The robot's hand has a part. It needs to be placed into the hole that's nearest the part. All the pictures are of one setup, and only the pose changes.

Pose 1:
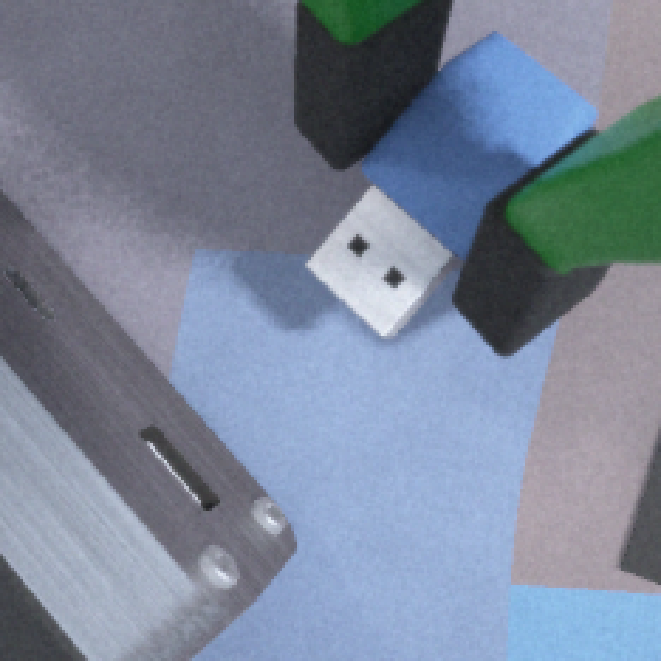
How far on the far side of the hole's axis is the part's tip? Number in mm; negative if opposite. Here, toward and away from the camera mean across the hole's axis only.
-4.3
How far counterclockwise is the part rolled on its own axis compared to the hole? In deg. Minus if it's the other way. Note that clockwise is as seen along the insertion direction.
-8
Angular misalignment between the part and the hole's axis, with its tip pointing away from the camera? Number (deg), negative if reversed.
-6
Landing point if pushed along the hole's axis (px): (166, 476)

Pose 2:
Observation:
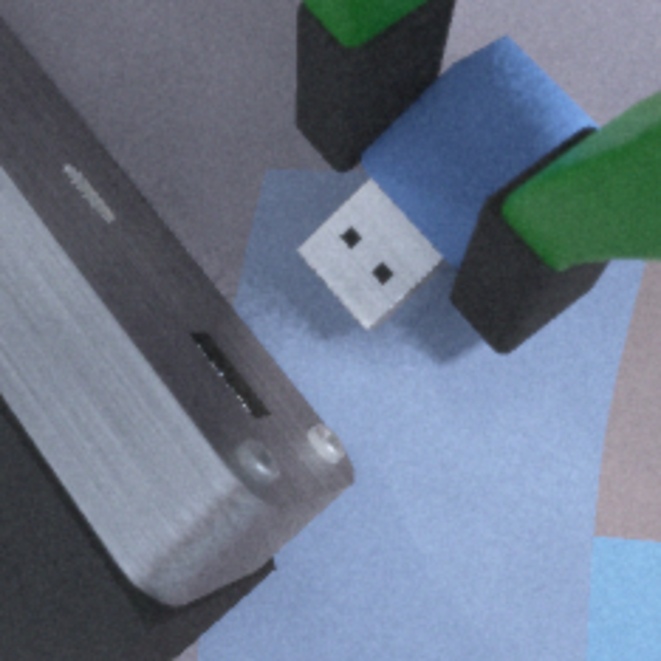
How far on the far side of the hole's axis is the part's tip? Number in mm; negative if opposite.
+3.5
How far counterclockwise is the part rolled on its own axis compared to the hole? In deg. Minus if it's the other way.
+4
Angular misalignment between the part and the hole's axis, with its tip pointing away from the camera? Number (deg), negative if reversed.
0
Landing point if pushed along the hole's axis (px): (247, 375)

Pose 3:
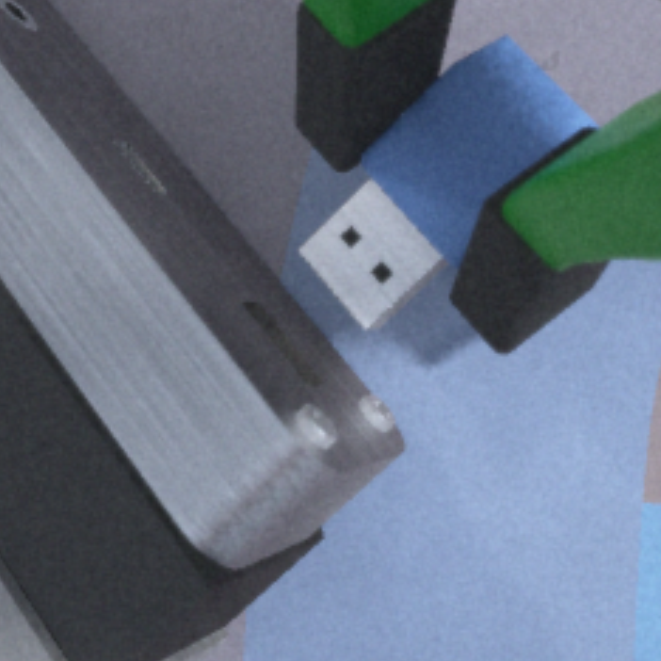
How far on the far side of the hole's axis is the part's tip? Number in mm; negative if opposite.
0.0
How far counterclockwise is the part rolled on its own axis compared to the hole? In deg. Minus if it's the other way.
0
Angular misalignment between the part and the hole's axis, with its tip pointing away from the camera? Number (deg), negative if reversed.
0
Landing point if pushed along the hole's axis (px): (282, 343)

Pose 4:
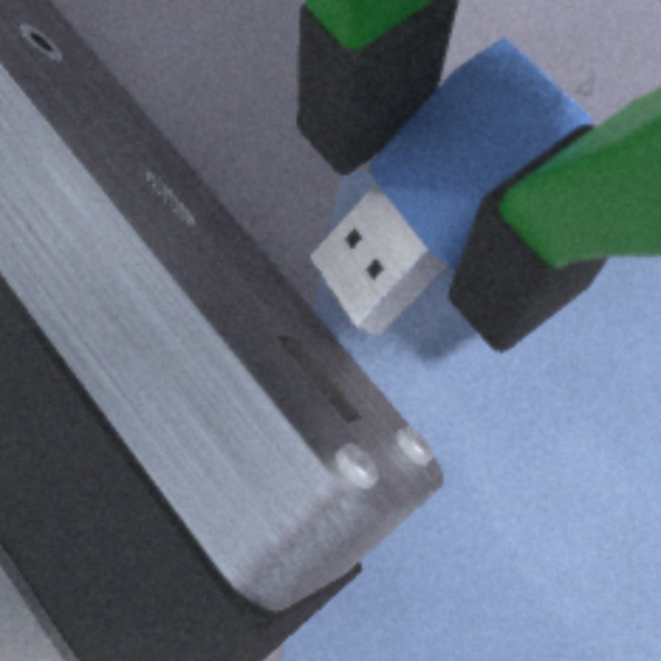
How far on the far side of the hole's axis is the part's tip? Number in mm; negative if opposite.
+1.7
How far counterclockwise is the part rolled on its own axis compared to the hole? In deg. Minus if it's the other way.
-25
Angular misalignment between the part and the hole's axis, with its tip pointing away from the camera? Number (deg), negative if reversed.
+2
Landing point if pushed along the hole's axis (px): (294, 344)

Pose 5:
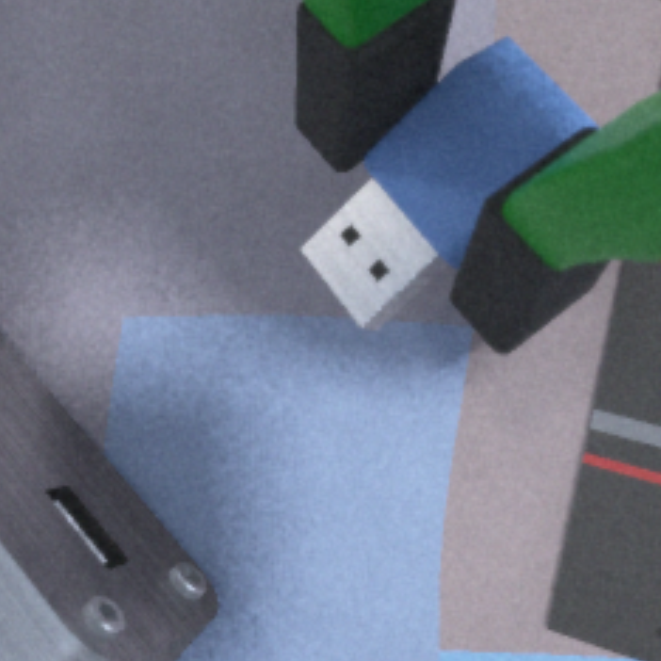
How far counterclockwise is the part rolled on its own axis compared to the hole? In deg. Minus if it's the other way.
-8
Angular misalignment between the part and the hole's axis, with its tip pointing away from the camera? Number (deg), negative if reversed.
+1
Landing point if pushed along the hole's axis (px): (116, 549)

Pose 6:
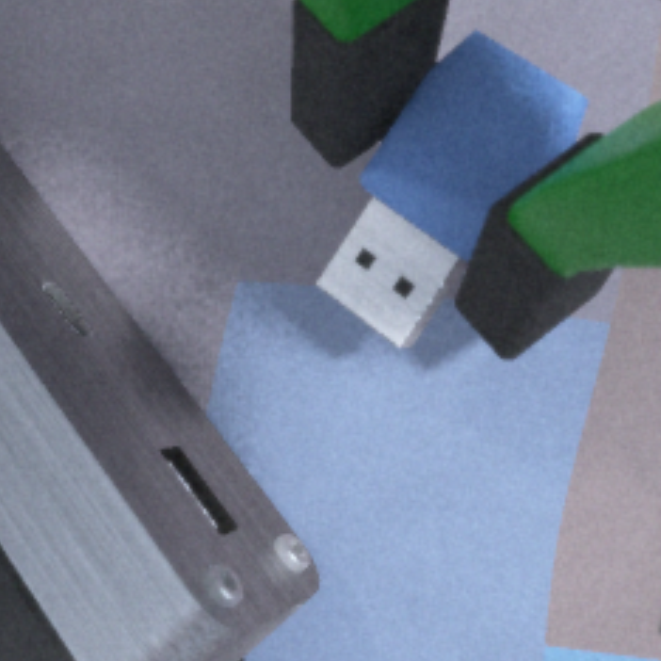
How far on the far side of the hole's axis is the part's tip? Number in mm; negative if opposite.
-1.5
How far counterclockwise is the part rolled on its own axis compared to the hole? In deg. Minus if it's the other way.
0
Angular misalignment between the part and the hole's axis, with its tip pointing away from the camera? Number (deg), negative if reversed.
-3
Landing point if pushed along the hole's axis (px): (186, 483)

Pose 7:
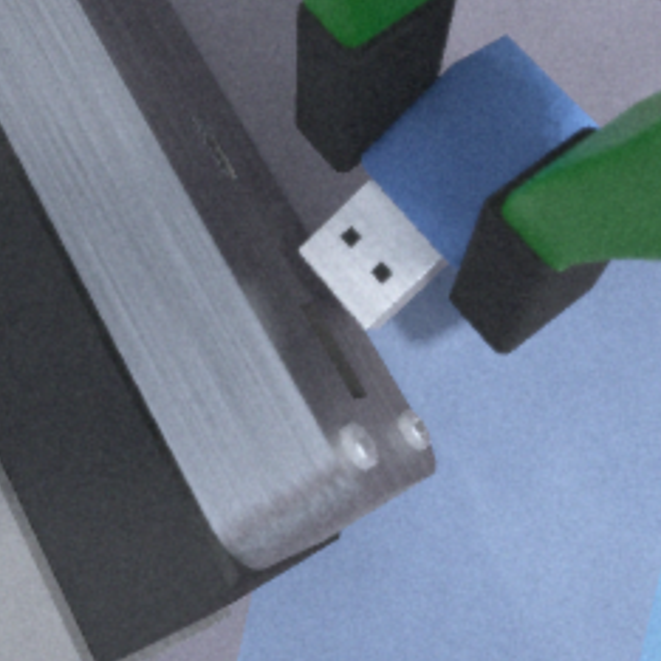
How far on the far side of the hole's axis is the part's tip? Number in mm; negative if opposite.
-1.2
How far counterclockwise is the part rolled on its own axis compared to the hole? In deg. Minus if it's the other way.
0
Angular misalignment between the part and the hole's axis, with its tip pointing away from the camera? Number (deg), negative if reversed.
-2
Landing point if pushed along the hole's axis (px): (304, 313)

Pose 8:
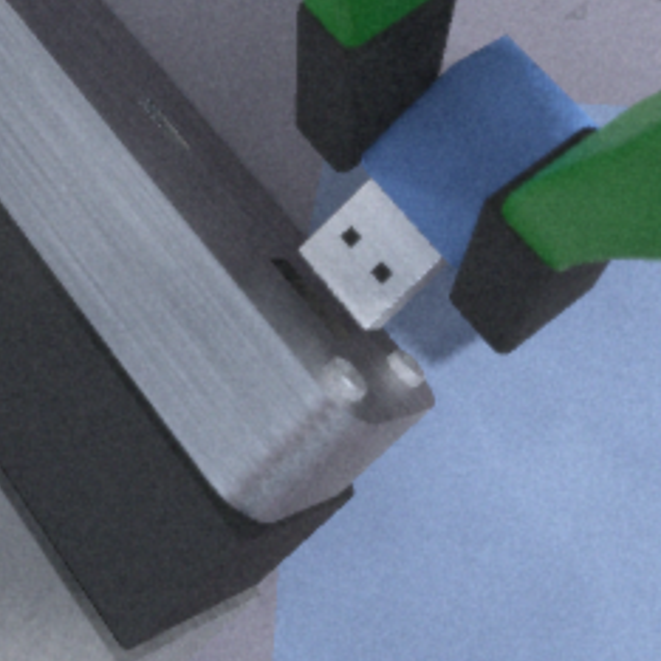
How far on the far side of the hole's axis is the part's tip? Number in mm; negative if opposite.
-0.4
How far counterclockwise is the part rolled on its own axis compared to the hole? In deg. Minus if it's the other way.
0
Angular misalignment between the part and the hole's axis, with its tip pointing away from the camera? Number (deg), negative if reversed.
-2
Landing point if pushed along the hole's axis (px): (319, 308)
